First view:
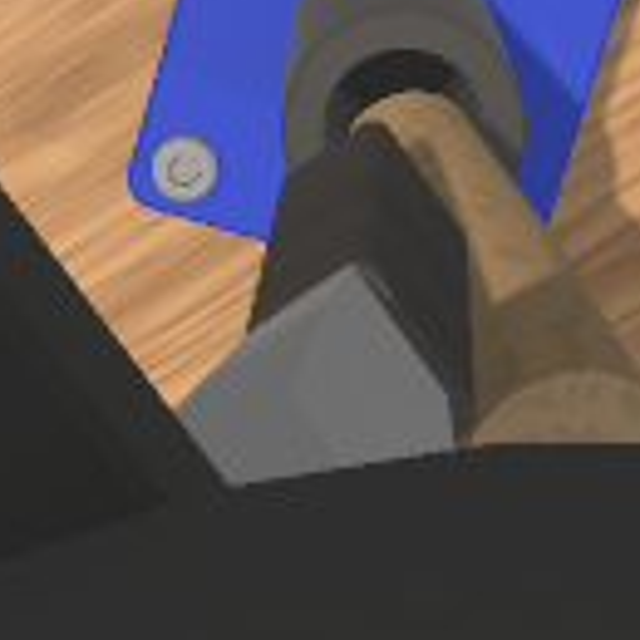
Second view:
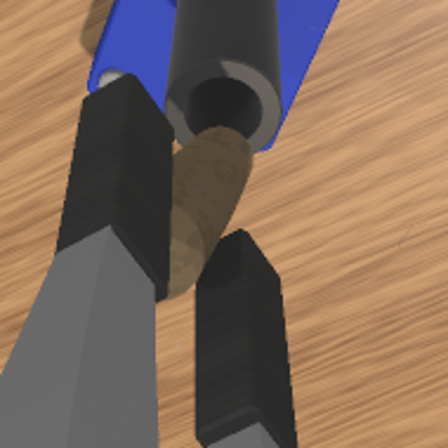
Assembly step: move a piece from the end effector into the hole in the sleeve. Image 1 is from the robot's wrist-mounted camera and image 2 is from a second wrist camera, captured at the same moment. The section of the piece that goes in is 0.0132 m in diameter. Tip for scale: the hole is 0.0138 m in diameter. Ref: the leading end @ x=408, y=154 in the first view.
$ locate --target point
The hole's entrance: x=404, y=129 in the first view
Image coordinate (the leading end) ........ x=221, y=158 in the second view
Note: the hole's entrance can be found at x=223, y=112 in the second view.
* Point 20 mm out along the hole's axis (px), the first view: x=410, y=179
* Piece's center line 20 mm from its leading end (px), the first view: x=471, y=278
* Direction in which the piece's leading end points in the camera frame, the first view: [-0.24, -0.46, 0.86]
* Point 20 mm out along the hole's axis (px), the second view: x=220, y=174
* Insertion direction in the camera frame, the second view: [0.04, -0.45, 0.89]
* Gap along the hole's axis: 14 mm
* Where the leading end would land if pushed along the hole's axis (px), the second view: x=222, y=115
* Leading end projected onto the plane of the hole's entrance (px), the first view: x=403, y=120
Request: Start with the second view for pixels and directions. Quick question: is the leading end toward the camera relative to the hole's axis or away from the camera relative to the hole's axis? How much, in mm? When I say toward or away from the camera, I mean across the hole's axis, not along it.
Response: 1 mm away
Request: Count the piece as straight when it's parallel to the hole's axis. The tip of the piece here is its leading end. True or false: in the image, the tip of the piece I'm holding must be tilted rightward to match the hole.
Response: False
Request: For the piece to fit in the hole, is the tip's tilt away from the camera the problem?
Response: Yes
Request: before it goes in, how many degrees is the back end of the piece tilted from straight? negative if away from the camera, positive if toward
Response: +15.9°
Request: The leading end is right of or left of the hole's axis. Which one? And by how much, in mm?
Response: 0 mm
